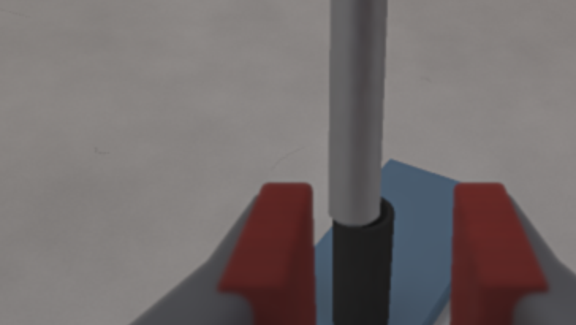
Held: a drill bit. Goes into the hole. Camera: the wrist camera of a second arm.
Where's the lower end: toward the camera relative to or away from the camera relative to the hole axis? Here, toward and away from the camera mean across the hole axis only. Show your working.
Lower end at [353, 217], hole at [363, 210]
Gap along the axis ≈ 6.8 mm
Pushed straight in, it lands at [353, 242]
Its miss has a component of 31.7 px toward the camera
Scale that way ≈ 3.13 px/mm
Offset = 31.7 / 3.13 = 10.1 mm
Final answer: Toward
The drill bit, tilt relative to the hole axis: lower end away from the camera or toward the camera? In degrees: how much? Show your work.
Lower end at [353, 217]
30 mm back along its center line: [357, 70]
If it were straight, that would be at [355, 88]
The difference has a component of 21.9 px away from the camera
At about 2.9 px/mm, that's 21.9 / 2.9 = 7.6 mm
Its tail end leans asin(7.6 / 30) = 15° that way, so its lower end points toward the camera
Final answer: 15° toward
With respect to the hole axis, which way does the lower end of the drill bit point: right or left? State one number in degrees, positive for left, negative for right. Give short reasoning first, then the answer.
Lower end at [353, 217]
30 mm back along its center line: [357, 70]
If it were straight, that would be at [355, 88]
The difference has a component of 0.8 px right
At about 5.51 px/mm, that's 0.8 / 5.51 = 0.1 mm
Its tail end leans asin(0.1 / 30) = 0° that way
Final answer: 0
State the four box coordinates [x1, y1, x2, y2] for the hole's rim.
[338, 195, 388, 227]
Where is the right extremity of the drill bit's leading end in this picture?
[374, 217]
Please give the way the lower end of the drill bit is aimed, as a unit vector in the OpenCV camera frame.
[-0.04, 0.90, 0.44]
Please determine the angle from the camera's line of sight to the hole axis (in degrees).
50
